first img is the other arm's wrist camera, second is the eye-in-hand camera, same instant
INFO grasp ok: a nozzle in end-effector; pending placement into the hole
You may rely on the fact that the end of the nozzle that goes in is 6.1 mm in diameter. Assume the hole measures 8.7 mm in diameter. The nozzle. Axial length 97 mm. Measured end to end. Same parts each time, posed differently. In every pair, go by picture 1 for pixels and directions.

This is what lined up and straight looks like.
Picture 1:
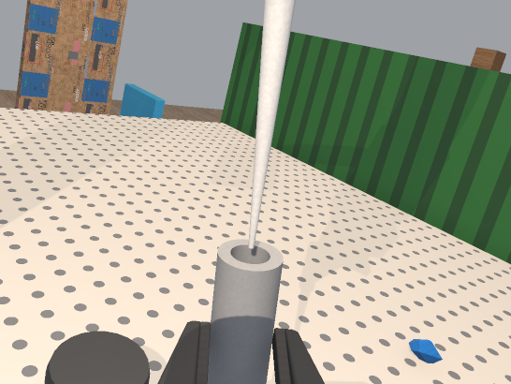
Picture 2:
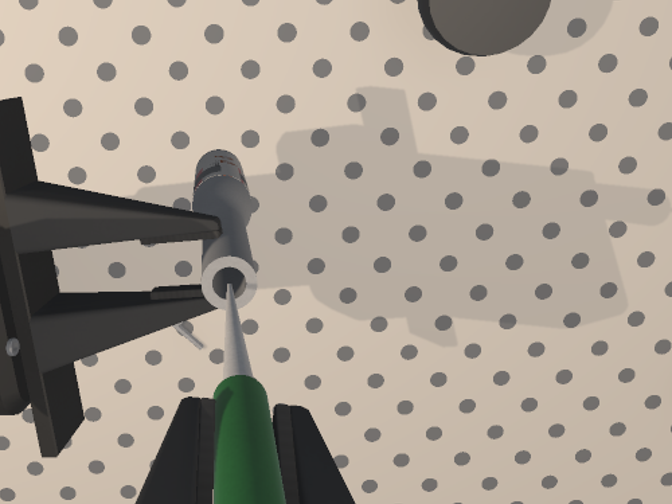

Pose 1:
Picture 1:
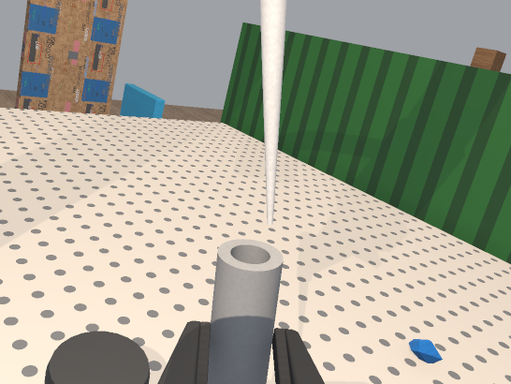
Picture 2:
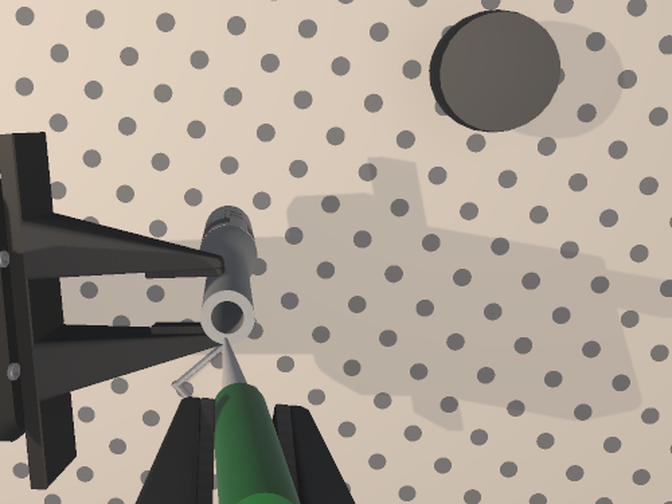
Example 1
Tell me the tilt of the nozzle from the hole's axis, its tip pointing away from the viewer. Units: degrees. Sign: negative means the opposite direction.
-3
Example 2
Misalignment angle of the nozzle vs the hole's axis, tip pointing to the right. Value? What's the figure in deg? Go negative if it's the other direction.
+6
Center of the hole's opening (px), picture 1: (250, 254)
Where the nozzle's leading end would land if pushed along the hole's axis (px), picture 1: (265, 257)
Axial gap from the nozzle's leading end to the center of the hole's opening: 8 mm
